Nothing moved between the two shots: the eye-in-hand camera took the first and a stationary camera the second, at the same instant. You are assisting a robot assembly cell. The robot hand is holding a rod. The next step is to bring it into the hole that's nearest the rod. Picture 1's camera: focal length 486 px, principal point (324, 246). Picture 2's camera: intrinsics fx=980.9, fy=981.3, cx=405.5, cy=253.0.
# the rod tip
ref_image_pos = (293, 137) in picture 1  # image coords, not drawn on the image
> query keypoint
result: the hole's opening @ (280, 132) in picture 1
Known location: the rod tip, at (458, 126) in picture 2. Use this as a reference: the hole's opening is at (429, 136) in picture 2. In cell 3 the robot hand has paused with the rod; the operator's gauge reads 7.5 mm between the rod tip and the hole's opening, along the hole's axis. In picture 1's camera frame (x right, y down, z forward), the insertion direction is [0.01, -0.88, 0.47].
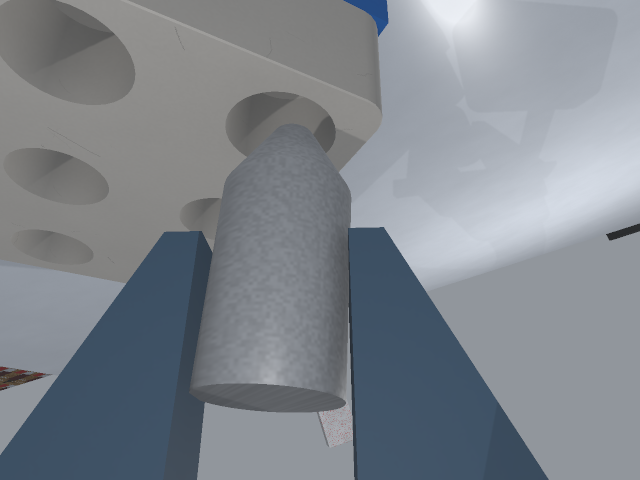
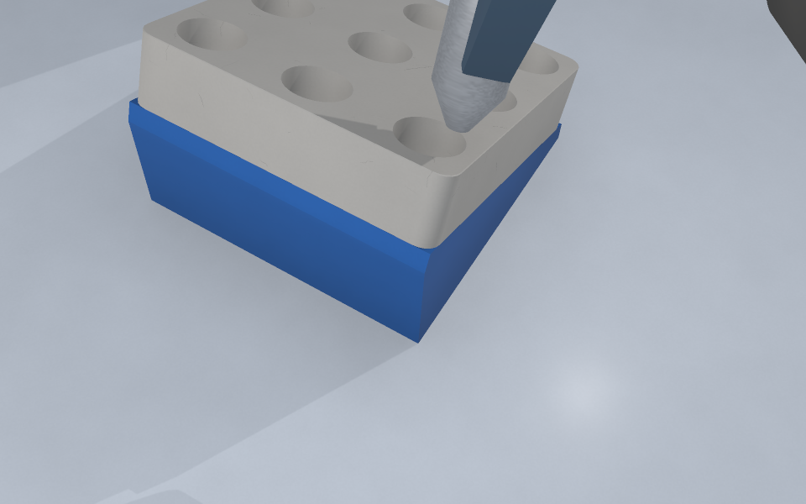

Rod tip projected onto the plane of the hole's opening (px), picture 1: (295, 109)
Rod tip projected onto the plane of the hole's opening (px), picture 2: (452, 146)
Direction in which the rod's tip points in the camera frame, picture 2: [-0.21, 0.80, 0.56]
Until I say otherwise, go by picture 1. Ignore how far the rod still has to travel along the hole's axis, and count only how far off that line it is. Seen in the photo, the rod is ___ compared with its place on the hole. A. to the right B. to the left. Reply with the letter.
A
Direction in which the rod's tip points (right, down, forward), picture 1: [0.05, -0.89, 0.46]
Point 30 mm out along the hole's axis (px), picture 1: (272, 253)
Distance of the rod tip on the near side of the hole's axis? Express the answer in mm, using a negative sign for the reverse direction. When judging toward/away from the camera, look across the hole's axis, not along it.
8
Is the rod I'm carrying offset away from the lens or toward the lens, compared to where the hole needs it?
It's offset toward the lens.
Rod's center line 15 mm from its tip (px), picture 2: (469, 83)
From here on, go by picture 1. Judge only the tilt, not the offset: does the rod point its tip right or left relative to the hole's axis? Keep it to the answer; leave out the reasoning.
Right
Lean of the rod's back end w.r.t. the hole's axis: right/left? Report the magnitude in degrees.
Left, 2°
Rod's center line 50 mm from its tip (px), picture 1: (269, 392)
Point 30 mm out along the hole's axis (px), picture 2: (452, 52)
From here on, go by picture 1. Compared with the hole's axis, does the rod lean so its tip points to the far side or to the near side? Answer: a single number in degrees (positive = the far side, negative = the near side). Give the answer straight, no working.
-1
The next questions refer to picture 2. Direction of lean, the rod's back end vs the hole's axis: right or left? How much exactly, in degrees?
Left, 1°
